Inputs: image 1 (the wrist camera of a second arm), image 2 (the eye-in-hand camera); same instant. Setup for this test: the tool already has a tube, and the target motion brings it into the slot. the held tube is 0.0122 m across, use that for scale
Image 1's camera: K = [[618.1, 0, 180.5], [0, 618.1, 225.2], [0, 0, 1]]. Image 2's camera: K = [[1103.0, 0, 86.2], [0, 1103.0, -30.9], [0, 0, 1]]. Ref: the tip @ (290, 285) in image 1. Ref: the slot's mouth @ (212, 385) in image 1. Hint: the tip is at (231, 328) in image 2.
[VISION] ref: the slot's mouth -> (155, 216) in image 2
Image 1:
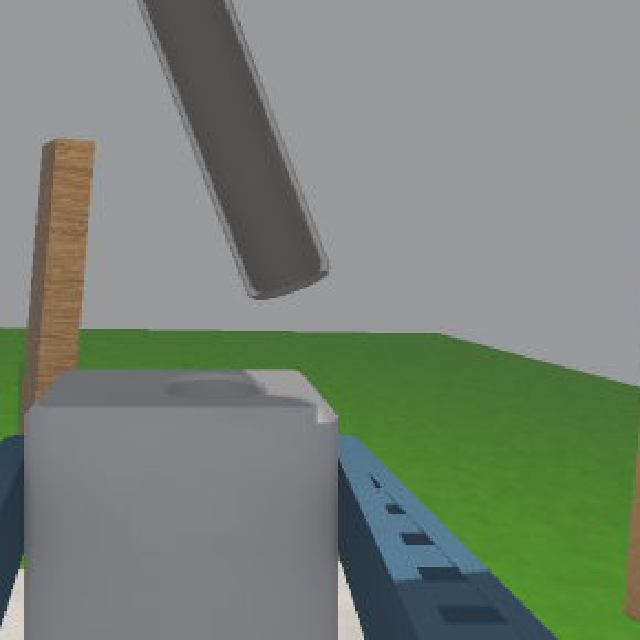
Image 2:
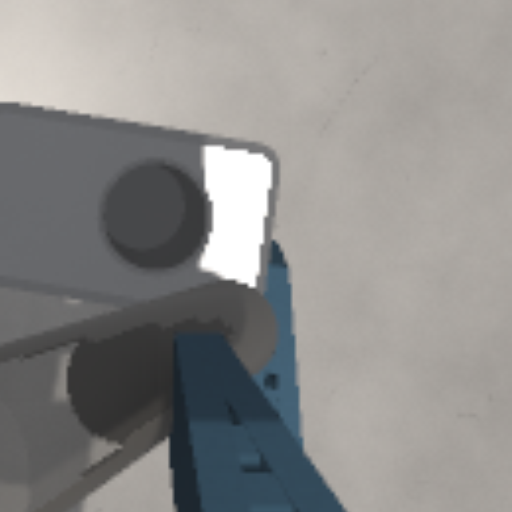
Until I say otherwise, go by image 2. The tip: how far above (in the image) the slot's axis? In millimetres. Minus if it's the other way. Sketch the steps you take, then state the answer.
Tip at (231, 328), slot at (155, 216)
Gap along the axis ≈ 16.9 mm
Pushed straight in, it lands at (215, 309)
Its miss has a component of 93.1 px down in the image
Scale that way ≈ 7.2 px/mm
Offset = 93.1 / 7.2 = 12.9 mm
=> -12.9

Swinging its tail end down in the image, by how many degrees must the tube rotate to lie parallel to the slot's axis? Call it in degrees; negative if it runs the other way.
2

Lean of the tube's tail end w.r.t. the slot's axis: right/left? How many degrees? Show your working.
Tip at (231, 328)
50 mm back along its center line: (100, 392)
If it were straight, that would be at (314, 422)
The difference has a component of 210.0 px left
At about 11.91 px/mm, that's 210.0 / 11.91 = 17.6 mm
Its tail end leans asin(17.6 / 50) = 21° that way, so its tip points right
=> Left, 21°
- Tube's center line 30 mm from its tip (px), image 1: (215, 84)
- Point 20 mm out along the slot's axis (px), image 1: (212, 259)
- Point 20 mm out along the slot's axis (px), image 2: (166, 225)
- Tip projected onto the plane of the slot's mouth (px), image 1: (290, 406)
